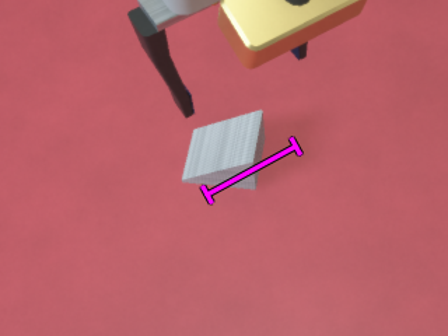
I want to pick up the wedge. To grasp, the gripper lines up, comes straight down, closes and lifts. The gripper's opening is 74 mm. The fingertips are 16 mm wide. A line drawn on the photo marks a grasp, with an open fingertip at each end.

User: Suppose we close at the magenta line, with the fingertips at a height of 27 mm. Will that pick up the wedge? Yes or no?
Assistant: No
